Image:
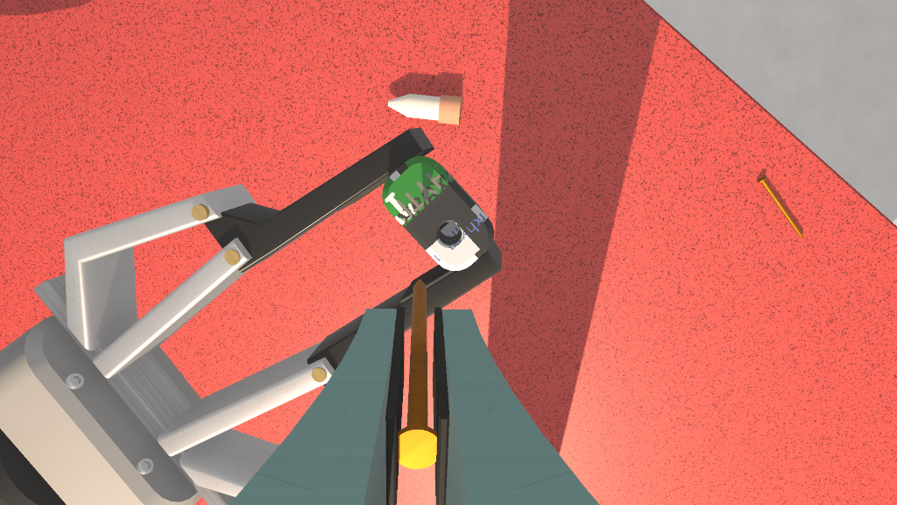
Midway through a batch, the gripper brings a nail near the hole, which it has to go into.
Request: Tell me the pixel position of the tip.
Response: (419, 279)
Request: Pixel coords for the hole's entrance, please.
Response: (449, 234)
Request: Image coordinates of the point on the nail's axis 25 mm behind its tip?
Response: (419, 333)
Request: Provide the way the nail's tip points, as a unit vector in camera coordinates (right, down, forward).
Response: [-0.04, -0.36, 0.93]
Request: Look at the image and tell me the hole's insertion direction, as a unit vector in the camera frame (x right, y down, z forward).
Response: [0.01, -0.15, 0.99]
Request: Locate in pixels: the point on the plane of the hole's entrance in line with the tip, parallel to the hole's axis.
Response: (421, 273)
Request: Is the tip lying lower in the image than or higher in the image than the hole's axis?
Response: lower
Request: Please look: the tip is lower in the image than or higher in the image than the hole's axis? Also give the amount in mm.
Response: 10 mm lower
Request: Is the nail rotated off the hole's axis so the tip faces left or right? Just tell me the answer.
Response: left
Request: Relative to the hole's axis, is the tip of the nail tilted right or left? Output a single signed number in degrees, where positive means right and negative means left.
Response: -3
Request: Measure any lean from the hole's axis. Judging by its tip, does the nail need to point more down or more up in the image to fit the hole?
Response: down
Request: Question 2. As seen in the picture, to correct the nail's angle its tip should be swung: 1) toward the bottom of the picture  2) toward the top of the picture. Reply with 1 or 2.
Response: 1
